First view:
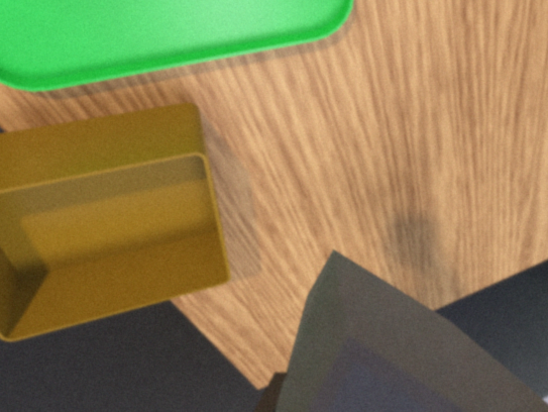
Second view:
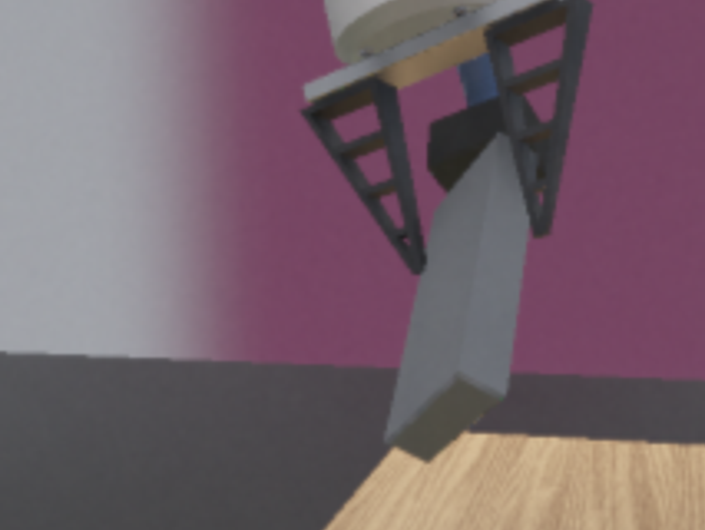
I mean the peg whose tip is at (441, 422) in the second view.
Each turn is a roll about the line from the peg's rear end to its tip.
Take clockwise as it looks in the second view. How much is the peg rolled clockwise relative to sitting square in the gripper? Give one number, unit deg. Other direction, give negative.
-31
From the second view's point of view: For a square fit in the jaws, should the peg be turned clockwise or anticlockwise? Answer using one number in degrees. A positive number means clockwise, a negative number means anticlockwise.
31
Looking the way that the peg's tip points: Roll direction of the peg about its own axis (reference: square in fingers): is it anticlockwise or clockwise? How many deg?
clockwise, 31 degrees
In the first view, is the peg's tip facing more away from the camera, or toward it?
away
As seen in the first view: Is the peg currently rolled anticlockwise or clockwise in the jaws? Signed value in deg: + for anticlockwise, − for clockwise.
-31
